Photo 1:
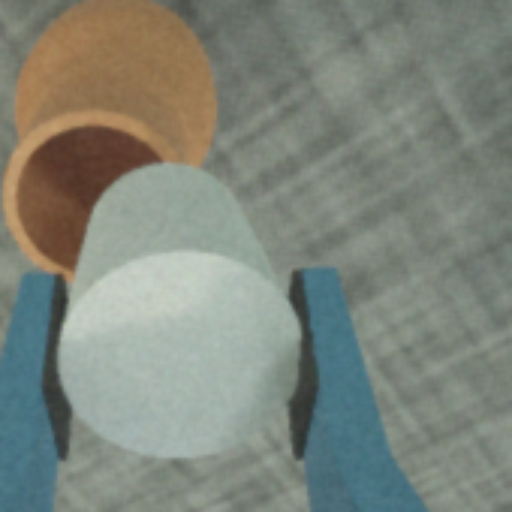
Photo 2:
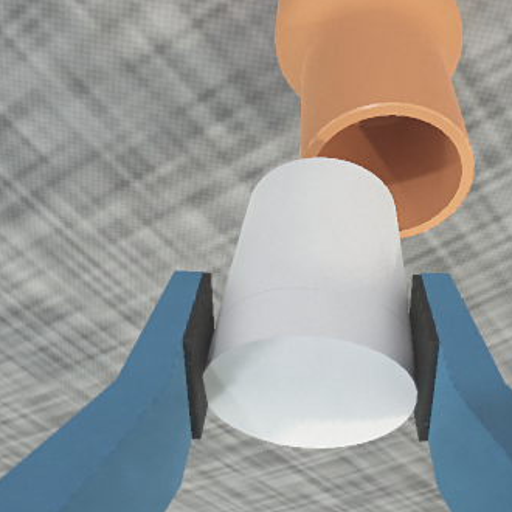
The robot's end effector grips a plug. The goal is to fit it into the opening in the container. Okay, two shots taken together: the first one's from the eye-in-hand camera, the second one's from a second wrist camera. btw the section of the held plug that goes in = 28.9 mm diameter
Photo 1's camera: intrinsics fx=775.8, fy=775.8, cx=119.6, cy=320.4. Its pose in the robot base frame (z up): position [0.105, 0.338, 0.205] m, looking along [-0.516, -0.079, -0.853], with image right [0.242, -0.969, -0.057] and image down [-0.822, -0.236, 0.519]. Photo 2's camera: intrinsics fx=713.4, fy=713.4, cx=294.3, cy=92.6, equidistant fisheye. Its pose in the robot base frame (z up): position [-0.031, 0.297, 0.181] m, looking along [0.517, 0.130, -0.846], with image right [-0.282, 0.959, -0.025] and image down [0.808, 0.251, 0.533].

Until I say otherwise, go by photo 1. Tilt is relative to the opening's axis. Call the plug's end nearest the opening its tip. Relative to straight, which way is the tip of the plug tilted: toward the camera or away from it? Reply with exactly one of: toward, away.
away

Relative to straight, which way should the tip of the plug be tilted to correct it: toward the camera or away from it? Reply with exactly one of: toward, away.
toward

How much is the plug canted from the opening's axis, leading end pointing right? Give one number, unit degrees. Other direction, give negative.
-3

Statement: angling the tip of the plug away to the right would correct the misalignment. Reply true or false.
true

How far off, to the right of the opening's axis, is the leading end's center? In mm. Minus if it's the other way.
12.9

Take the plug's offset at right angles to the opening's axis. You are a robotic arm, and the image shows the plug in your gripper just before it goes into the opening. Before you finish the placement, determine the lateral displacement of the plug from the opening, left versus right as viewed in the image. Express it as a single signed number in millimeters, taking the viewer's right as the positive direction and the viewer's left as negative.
+12.9 mm
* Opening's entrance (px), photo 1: (96, 204)
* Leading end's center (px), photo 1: (166, 238)
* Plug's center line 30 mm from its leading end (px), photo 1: (176, 328)
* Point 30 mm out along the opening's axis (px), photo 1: (79, 283)
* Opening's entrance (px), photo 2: (387, 177)
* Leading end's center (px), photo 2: (322, 214)
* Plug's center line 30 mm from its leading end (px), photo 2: (312, 350)
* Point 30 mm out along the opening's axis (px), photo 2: (401, 293)
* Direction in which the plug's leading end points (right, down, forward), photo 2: [0.08, -0.56, 0.83]
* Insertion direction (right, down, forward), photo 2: [0.03, -0.53, 0.85]
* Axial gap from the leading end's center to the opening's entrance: 12.2 mm
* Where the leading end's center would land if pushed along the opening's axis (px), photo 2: (321, 172)
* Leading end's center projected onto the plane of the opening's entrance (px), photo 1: (166, 210)
